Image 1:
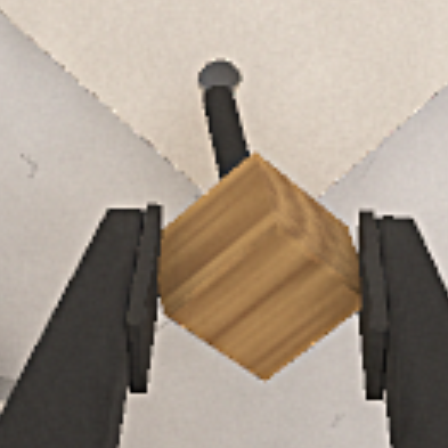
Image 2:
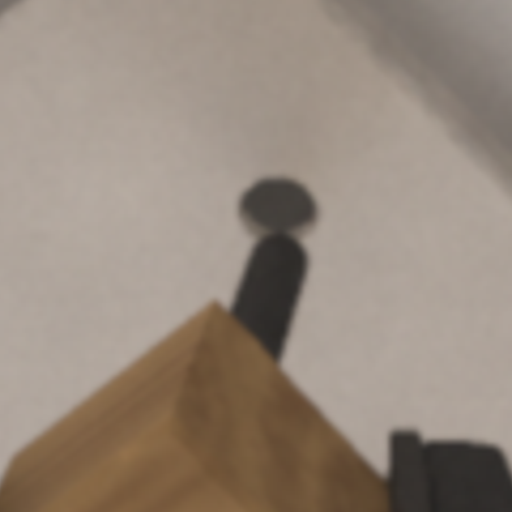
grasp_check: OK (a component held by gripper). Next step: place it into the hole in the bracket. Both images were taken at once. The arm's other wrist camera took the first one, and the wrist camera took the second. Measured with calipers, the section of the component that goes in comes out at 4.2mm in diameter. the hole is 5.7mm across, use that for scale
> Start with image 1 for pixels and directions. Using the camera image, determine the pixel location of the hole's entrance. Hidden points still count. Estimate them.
[219, 80]

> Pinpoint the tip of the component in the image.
[218, 98]

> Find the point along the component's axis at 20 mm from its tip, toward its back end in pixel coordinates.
[240, 189]

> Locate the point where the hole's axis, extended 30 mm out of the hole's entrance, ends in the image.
[239, 186]

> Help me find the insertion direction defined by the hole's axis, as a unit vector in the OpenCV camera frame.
[-0.16, -0.37, 0.92]

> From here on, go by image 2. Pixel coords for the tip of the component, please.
[279, 260]

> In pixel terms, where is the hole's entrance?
[278, 212]

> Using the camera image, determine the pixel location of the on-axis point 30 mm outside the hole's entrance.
[232, 490]

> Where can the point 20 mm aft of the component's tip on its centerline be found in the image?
[231, 405]

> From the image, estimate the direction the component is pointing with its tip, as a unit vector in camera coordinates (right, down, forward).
[0.15, -0.29, 0.95]

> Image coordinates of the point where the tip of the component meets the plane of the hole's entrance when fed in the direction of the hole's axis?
[286, 214]

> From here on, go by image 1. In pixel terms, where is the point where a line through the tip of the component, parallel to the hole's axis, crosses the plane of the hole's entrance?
[215, 80]

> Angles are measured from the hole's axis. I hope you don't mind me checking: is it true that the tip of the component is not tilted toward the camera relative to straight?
No

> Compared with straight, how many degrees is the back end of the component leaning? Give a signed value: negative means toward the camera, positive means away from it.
+8°

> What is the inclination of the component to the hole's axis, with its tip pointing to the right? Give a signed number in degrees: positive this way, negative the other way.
-2

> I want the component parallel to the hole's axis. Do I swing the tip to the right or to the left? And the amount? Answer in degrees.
Right, 2°

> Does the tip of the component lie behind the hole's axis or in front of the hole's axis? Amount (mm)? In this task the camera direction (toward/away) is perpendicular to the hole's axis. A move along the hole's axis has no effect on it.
0 mm
